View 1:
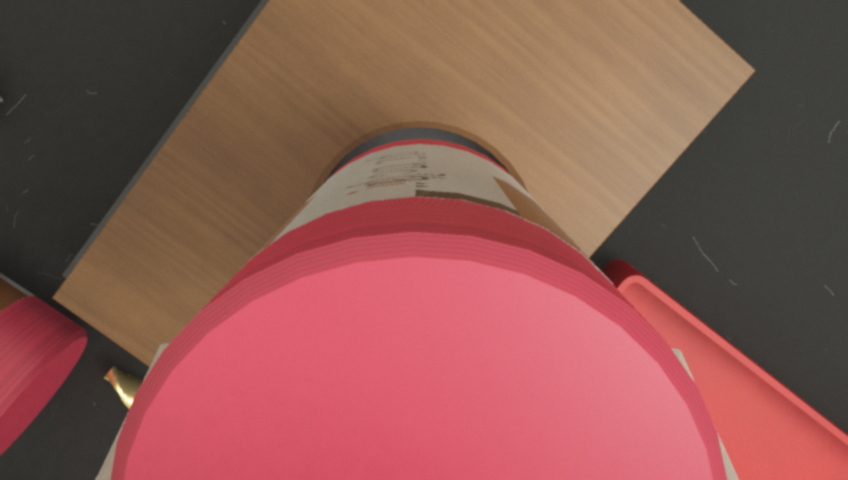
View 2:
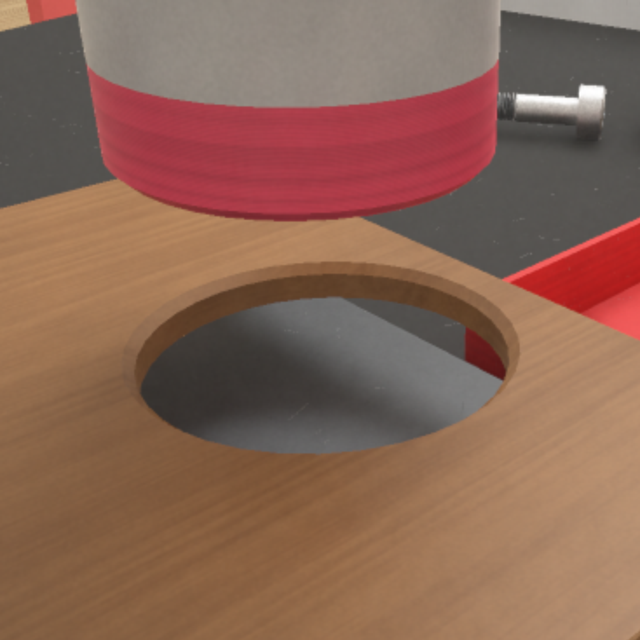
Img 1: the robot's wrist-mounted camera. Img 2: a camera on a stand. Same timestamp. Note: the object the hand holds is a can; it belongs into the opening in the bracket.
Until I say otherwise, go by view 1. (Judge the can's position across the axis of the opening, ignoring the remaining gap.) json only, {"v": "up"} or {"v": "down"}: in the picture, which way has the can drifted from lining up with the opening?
{"v": "up"}
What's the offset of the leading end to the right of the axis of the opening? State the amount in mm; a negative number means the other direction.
0.7
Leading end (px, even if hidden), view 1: (421, 263)
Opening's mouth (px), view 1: (419, 239)
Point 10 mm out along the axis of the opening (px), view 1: (419, 247)
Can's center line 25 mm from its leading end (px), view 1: (421, 291)
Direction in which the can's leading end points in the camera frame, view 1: [0.00, -0.22, 0.98]
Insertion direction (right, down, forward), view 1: [0.00, -0.22, 0.98]
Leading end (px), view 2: (304, 152)
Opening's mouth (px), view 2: (325, 343)
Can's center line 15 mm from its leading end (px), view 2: (298, 62)
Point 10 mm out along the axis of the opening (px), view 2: (322, 295)
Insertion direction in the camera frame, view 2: [-0.03, 0.84, 0.54]
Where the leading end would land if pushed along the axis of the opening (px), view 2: (316, 340)
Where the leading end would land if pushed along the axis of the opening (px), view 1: (422, 234)
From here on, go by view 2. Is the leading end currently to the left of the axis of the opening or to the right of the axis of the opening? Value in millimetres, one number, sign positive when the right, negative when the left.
-1.6
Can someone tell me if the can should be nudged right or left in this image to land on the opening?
It should be nudged right.
